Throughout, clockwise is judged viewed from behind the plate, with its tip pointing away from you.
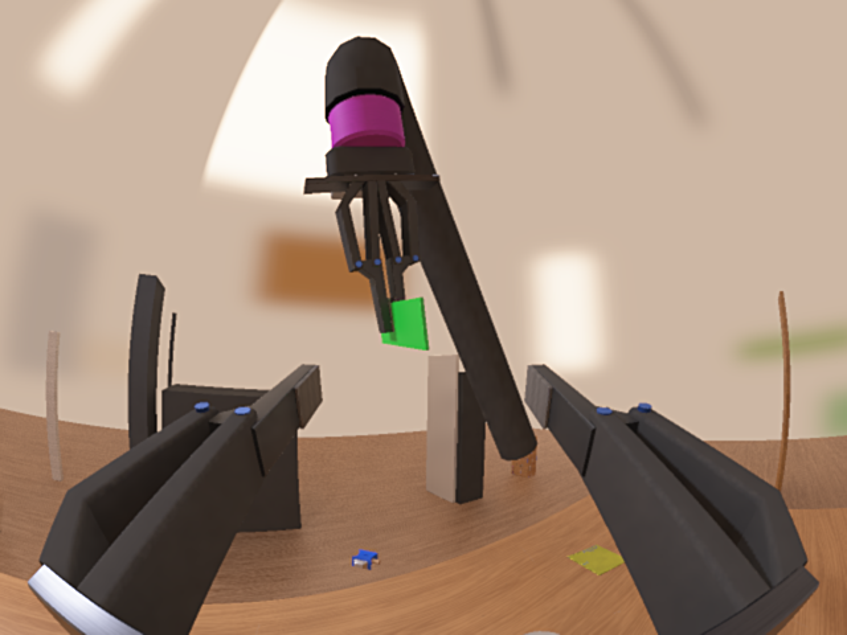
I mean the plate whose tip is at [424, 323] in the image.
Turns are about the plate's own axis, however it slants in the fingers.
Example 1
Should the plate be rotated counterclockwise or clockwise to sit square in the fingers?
Clockwise
